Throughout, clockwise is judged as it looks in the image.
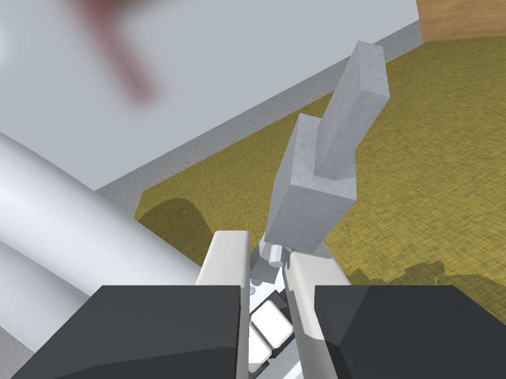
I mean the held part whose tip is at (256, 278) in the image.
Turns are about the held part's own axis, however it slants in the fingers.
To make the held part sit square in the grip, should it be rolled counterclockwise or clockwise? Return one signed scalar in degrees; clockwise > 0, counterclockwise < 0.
-10
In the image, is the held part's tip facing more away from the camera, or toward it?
away
